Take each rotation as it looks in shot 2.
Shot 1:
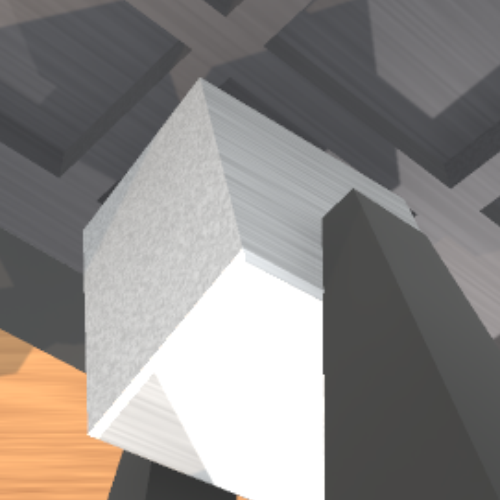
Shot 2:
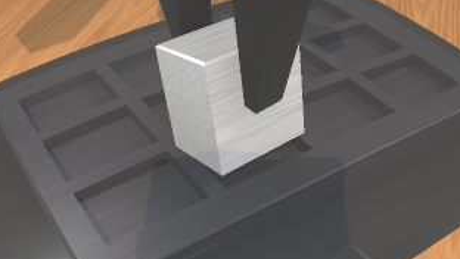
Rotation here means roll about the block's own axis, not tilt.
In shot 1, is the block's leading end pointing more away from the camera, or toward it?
Away
